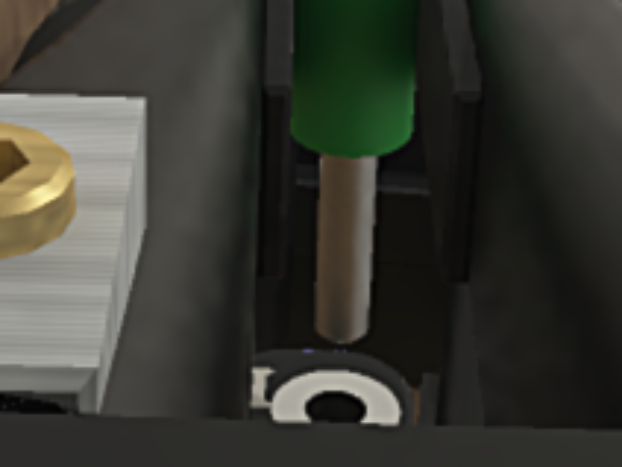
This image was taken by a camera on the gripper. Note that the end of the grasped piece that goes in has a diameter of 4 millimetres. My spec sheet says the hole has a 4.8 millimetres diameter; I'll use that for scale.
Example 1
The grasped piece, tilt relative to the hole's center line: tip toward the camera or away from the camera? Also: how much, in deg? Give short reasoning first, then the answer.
Tip at (341, 331)
20 mm back along its center line: (351, 100)
If it were straight, that would be at (352, 94)
The difference has a component of 6.3 px toward the camera
At about 6.52 px/mm, that's 6.3 / 6.52 = 1.0 mm
Its tail end leans asin(1.0 / 20) = 3° that way, so its tip points away from the camera
Answer: away, 3°
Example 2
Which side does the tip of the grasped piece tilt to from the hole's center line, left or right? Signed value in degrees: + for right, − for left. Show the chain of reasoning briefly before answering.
Tip at (341, 331)
20 mm back along its center line: (351, 100)
If it were straight, that would be at (352, 94)
The difference has a component of 1.2 px left
At about 14.26 px/mm, that's 1.2 / 14.26 = 0.1 mm
Its tail end leans asin(0.1 / 20) = 0° that way
Answer: 0
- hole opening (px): (335, 409)
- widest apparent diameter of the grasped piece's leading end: 37 px
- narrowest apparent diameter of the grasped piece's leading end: 23 px
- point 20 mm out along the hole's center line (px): (347, 180)
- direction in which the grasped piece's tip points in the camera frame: [-0.02, 0.88, 0.47]
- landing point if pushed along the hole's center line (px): (337, 400)
